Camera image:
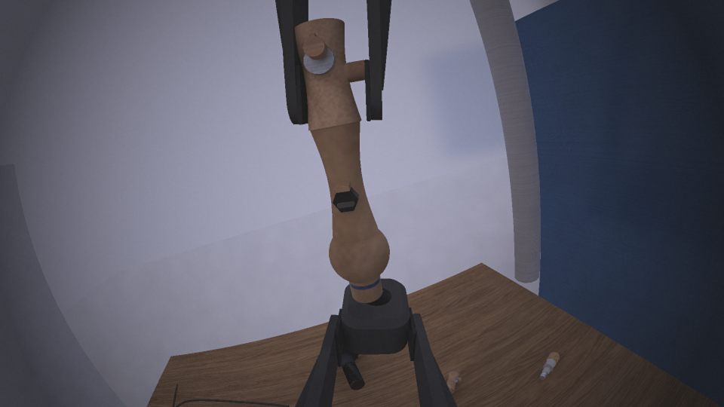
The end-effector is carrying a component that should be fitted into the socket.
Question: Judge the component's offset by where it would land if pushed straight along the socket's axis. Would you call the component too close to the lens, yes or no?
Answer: Yes

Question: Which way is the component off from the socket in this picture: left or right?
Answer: left

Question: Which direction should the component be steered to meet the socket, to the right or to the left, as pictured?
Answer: It should be steered to the right.

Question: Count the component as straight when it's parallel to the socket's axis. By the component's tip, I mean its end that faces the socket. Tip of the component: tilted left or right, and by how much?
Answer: Right by 7.5°

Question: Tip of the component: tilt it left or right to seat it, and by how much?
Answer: Left by 7.5°

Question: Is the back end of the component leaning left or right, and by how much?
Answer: Left, 7.5°
